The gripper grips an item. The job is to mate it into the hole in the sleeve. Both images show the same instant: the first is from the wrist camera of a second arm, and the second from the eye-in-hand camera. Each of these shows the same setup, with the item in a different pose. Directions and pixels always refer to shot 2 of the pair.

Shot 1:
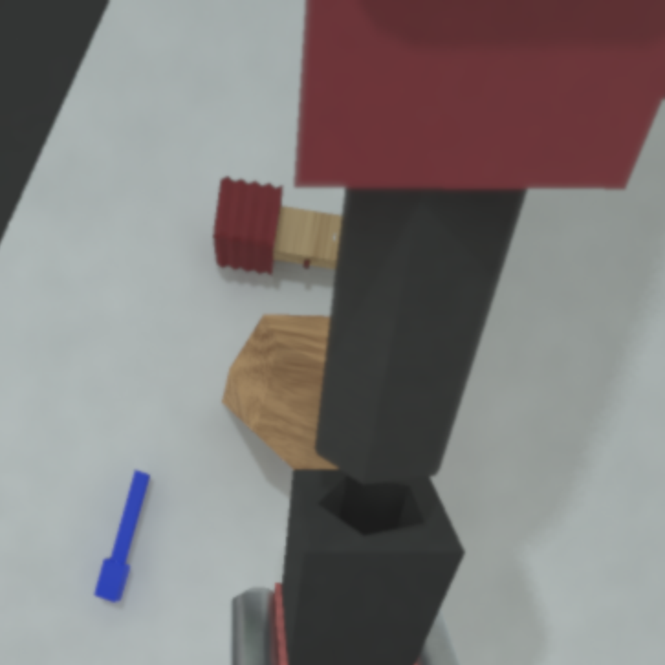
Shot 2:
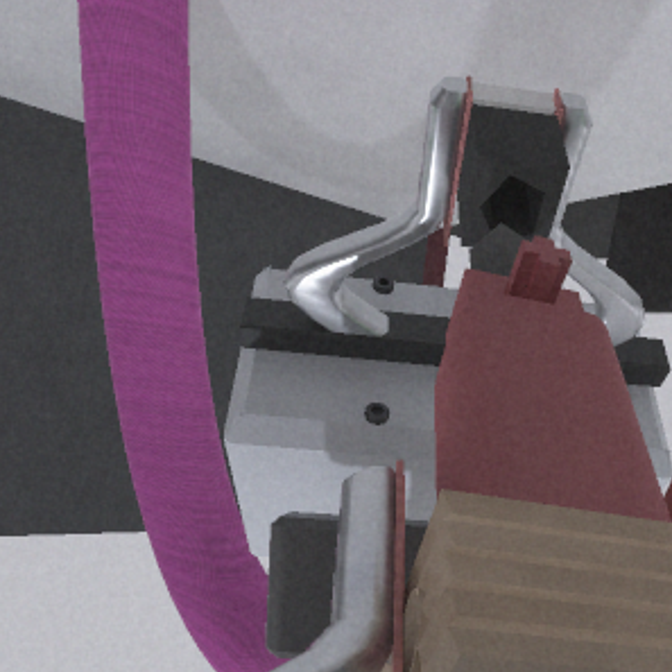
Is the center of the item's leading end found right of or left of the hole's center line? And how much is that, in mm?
Left, 2.6 mm
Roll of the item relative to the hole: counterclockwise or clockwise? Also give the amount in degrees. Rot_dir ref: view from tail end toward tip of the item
Clockwise, 6°

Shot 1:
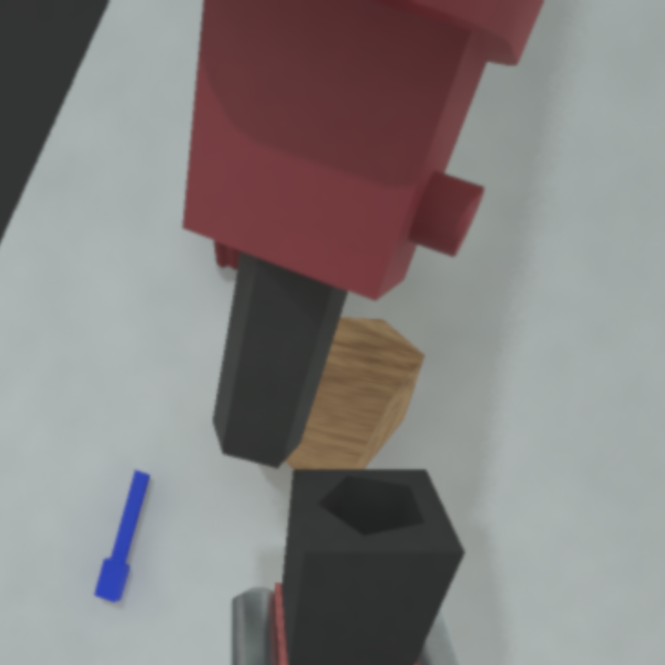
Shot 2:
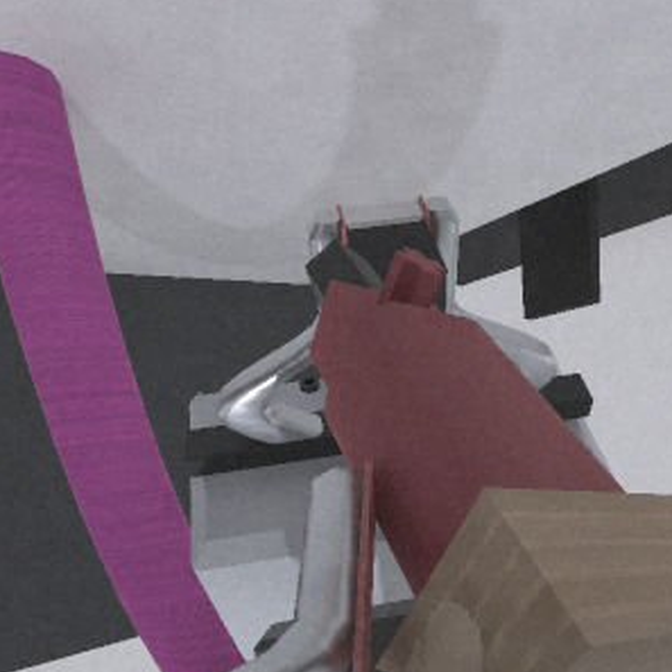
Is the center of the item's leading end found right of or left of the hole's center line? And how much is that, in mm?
Left, 8.2 mm
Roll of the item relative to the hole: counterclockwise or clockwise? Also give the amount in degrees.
Clockwise, 25°

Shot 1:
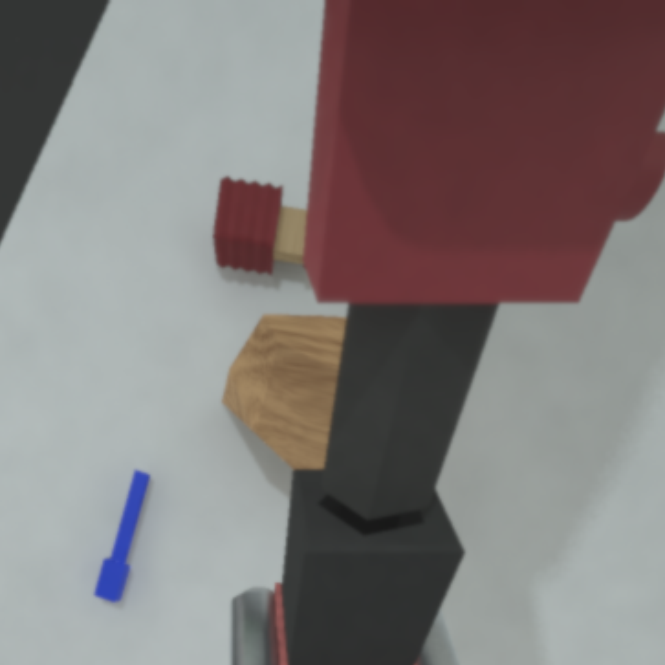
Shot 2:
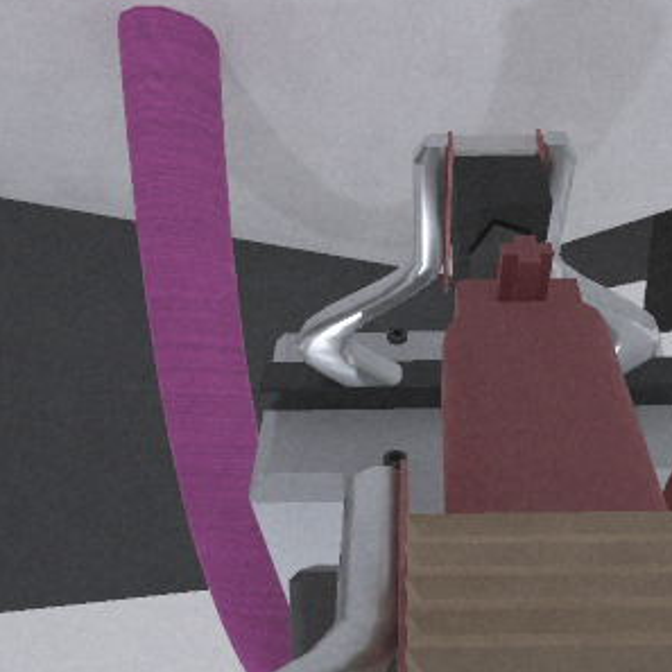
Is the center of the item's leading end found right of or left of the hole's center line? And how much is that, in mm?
0.0 mm
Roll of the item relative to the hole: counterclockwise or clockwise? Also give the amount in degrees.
0°
